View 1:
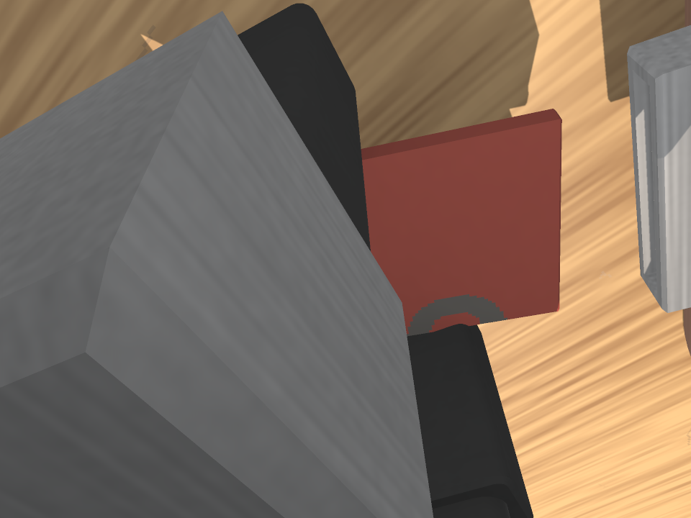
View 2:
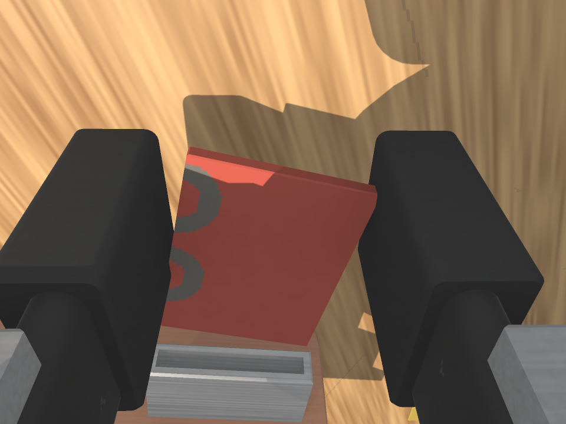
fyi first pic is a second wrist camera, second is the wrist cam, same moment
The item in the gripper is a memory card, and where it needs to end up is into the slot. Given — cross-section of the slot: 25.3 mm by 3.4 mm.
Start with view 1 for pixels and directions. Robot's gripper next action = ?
Swing the memory card's back end 6° toward the bottom of the picture and 5° away from the viewer, pivoting on its leading end. Then guide it straight in.
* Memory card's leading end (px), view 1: [558, 221]
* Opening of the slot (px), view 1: [646, 195]
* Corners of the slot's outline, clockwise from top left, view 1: [632, 70], [649, 85], [657, 295], [644, 274]
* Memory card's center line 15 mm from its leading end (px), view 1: [410, 248]
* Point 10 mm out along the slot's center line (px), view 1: [543, 225]
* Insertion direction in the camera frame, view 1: [0.94, -0.28, -0.21]
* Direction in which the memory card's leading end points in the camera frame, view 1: [0.97, -0.18, -0.13]
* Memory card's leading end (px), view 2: [234, 331]
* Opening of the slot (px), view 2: [231, 361]
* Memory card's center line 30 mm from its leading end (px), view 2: [283, 184]
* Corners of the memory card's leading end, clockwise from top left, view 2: [160, 315], [305, 336], [306, 347], [158, 326]
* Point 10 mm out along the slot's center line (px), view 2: [235, 325]
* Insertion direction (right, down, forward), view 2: [-0.13, 0.77, 0.62]
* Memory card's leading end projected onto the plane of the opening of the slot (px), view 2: [231, 361]
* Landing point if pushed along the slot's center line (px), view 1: [646, 195]
